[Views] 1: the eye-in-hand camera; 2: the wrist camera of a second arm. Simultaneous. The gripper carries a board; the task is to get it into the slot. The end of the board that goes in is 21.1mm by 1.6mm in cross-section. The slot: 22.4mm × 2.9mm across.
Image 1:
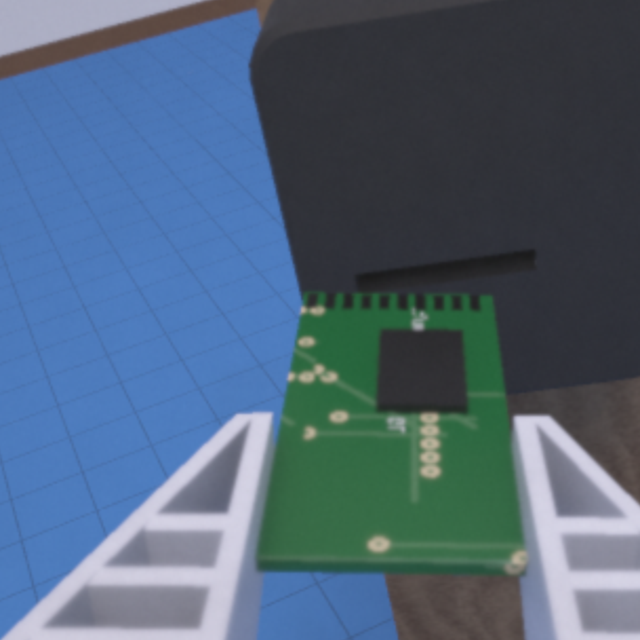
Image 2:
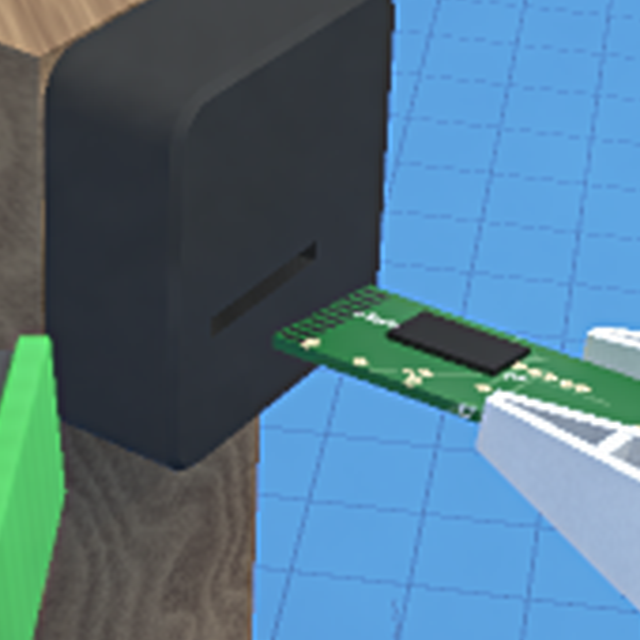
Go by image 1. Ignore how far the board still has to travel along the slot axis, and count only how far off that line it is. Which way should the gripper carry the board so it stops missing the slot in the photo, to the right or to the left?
It should carry it to the right.

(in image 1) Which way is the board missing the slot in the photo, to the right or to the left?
It's missing it to the left.

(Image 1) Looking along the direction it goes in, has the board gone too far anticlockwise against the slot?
No

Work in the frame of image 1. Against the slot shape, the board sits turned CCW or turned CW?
CW

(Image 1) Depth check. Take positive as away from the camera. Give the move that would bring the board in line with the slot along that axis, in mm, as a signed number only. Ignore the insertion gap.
+3

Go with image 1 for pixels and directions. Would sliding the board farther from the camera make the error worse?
No

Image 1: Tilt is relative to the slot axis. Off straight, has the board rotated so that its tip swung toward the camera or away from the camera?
Away from the camera
